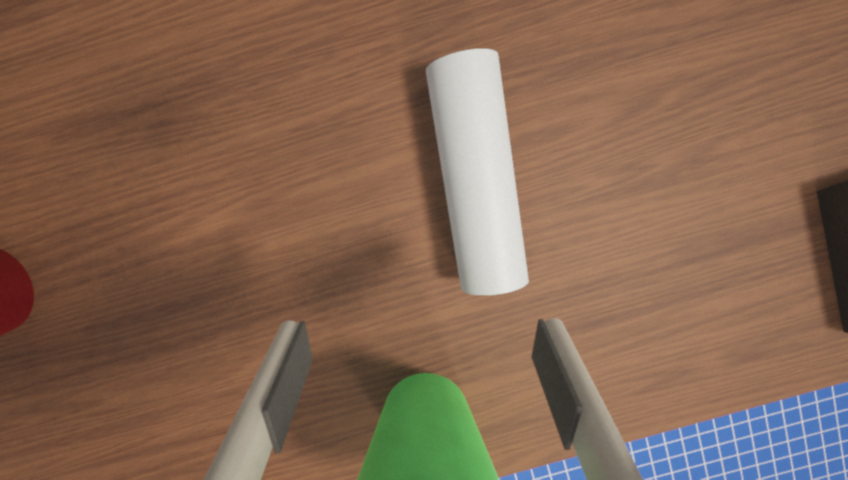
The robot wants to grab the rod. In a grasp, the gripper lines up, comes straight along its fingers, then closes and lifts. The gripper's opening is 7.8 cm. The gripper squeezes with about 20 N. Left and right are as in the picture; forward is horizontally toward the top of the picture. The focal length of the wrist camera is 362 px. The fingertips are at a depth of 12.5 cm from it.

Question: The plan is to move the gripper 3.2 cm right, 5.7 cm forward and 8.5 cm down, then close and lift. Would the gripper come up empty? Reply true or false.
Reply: false
